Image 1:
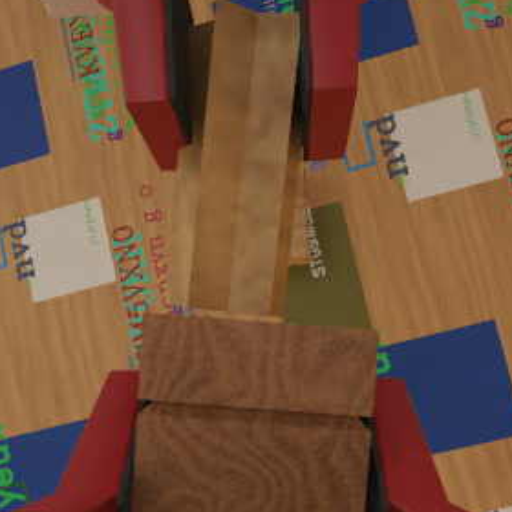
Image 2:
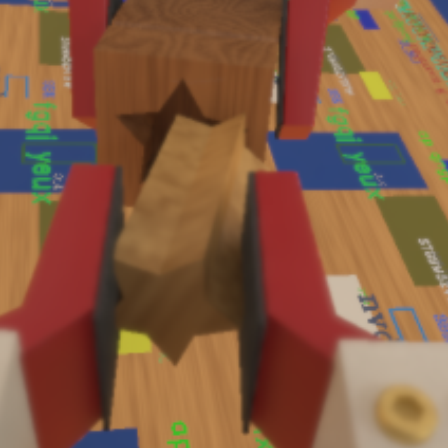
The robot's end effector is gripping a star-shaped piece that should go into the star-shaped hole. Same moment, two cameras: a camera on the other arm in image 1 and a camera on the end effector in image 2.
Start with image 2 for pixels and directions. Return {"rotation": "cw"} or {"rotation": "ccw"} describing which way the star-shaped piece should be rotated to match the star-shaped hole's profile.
{"rotation": "ccw"}
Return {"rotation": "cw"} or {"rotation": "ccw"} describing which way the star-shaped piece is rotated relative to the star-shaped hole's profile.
{"rotation": "cw"}
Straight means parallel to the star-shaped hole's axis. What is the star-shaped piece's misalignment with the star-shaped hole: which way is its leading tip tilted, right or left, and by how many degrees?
Right, 3 degrees
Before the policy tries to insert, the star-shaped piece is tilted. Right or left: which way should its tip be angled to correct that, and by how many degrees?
Left, 3 degrees
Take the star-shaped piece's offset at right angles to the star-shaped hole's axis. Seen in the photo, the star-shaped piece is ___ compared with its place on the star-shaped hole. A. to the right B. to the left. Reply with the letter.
A
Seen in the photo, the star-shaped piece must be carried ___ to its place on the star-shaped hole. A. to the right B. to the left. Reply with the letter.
B
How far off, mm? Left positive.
-6.3 mm
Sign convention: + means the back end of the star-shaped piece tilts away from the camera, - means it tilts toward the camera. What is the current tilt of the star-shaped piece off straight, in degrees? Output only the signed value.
-3
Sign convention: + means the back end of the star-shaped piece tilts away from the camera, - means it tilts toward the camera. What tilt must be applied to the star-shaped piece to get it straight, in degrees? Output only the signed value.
+3
